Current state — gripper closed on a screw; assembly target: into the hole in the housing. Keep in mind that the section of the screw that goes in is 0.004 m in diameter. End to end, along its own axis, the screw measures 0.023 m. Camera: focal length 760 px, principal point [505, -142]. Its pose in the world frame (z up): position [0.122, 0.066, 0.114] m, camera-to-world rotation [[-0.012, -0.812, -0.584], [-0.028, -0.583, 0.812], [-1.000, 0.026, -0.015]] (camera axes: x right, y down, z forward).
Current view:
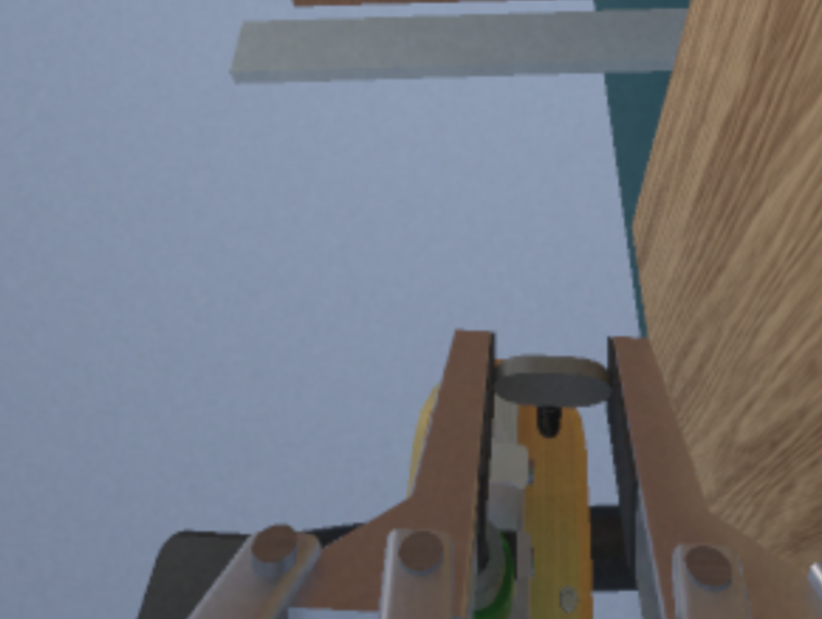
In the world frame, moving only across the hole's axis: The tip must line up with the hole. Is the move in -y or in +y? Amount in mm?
-y, 15.4 mm
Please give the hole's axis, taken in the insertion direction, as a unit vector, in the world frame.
[-1.00, 0.00, 0.01]
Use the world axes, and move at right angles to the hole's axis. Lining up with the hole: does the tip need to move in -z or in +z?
+z
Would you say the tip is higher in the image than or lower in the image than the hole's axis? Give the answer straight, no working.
higher
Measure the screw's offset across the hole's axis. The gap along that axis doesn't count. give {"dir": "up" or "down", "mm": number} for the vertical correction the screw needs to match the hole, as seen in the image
{"dir": "down", "mm": 15.7}
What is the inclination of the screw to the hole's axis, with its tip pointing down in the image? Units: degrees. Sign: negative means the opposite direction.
0
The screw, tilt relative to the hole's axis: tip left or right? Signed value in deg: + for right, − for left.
0
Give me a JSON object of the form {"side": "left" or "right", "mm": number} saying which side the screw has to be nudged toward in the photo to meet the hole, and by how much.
{"side": "left", "mm": 11.8}
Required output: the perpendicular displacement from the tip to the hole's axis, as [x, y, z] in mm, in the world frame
[0.1, -15.4, 12.3]
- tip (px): [548, 424]
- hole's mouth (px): [473, 553]
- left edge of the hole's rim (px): [456, 553]
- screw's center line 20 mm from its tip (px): [552, 373]
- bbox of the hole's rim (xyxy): [456, 532, 489, 576]
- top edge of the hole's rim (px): [473, 532]
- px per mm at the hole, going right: 6.8
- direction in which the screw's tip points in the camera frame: [0.00, 0.81, 0.58]
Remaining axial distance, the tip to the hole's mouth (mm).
Can't tell exactly when looking along the axis: probably 0 to 4 mm. A side view would help.
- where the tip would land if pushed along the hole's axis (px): [548, 427]
